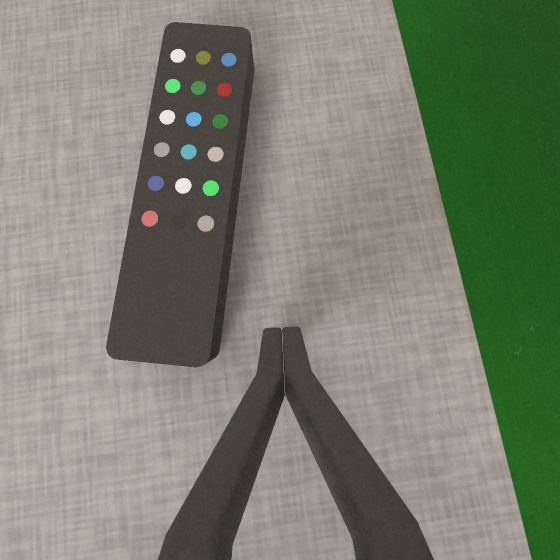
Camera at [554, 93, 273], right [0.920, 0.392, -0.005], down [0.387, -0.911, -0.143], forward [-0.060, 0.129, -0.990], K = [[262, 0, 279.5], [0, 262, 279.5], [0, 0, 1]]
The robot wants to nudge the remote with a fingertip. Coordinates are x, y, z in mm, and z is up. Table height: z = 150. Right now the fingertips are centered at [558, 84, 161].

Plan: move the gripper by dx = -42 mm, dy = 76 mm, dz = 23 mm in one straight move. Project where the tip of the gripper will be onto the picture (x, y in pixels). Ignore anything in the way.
[257, 113]

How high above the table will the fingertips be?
34 mm

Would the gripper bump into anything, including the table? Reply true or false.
false
